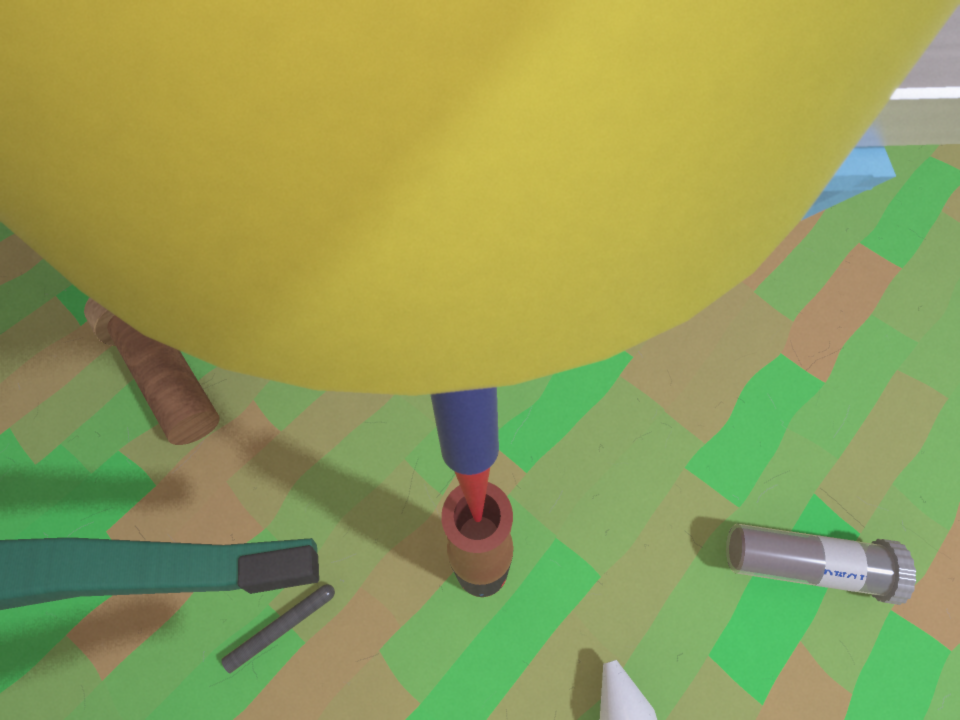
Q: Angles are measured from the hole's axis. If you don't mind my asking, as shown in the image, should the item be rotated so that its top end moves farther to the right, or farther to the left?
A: Its top end should move 2° farther to the right.

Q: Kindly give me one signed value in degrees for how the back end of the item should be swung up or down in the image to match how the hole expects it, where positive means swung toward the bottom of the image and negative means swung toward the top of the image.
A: +13°

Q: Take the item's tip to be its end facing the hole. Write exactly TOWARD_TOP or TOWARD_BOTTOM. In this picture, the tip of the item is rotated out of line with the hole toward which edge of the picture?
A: TOWARD_BOTTOM

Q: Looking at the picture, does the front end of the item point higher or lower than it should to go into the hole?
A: lower

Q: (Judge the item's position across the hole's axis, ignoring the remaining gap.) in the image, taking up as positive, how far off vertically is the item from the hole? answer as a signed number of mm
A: -1.6 mm

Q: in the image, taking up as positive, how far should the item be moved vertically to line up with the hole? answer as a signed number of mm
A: +1.6 mm
